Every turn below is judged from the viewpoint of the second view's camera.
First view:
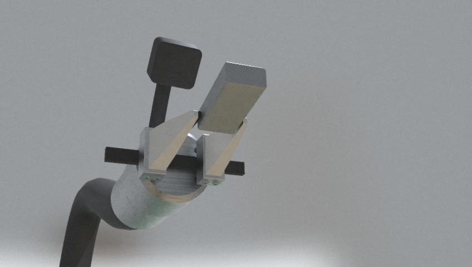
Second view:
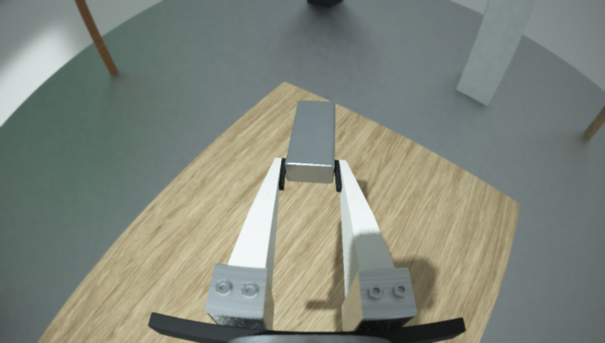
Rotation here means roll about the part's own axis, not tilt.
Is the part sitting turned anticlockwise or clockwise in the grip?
anticlockwise

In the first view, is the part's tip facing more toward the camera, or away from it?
toward
